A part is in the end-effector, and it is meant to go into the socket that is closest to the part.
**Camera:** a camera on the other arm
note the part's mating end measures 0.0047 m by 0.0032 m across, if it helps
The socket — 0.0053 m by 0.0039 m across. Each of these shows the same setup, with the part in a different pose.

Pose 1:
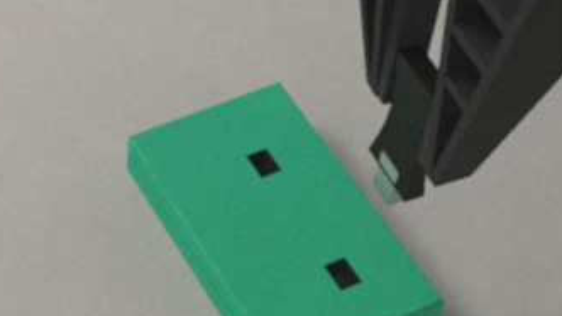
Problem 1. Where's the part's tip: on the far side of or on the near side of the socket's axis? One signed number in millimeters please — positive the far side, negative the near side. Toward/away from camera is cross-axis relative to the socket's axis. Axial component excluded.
5.5
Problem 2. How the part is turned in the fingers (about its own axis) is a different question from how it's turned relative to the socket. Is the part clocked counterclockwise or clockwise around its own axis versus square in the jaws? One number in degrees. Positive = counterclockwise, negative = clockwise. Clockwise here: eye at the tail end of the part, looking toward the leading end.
3
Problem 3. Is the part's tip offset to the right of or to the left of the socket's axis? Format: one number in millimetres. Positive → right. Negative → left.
4.0
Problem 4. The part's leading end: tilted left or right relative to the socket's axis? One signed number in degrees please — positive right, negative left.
-3
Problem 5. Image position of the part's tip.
x=389, y=192

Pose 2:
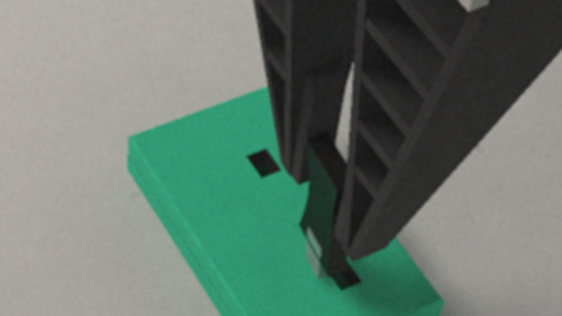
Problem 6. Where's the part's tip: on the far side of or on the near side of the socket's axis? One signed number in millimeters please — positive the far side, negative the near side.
0.6
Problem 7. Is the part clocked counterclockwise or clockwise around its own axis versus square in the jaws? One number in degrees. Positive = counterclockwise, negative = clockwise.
-6
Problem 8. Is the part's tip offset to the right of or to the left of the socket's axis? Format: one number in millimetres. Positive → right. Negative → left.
-3.5
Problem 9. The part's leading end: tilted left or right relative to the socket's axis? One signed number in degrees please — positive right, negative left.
3
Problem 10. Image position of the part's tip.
x=321, y=265

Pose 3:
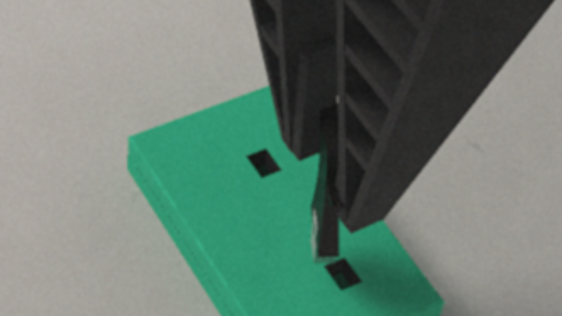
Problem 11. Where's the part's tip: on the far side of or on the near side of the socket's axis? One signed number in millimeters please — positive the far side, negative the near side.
1.3
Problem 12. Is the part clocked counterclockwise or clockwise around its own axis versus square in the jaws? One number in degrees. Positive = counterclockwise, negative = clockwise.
-25
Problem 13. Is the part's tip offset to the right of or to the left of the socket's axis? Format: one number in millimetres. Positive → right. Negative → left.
-3.7
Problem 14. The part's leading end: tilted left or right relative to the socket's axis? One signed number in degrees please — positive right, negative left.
4
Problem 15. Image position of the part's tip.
x=322, y=252

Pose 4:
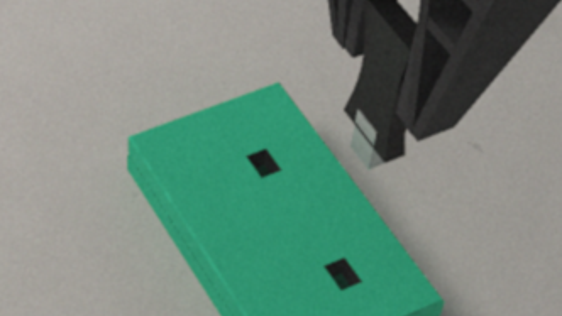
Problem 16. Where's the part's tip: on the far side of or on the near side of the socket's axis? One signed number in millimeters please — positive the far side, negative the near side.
0.0
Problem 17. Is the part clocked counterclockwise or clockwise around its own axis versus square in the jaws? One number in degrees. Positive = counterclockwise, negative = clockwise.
0
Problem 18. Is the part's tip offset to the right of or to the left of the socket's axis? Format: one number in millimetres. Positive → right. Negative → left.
0.0
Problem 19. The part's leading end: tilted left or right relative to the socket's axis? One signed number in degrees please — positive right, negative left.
0
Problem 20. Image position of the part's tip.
x=369, y=155

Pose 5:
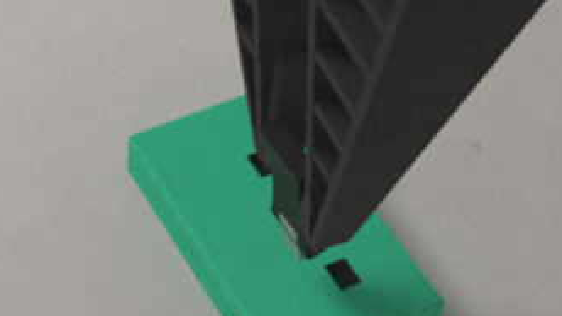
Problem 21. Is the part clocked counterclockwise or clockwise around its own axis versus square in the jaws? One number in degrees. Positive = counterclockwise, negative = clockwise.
7
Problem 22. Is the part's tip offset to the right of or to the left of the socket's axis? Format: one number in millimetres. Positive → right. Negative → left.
-7.1
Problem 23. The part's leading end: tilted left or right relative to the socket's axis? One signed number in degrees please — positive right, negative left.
9
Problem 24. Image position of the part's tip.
x=300, y=246

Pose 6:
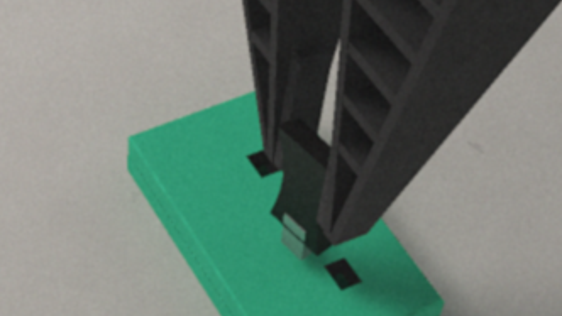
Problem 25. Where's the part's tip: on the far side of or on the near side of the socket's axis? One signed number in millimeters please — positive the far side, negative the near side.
2.9
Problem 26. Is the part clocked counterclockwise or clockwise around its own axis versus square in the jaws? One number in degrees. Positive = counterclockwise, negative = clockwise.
12
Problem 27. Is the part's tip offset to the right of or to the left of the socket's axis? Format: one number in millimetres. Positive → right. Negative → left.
-7.5
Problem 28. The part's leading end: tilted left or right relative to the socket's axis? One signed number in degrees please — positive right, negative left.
1
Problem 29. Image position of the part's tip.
x=298, y=246
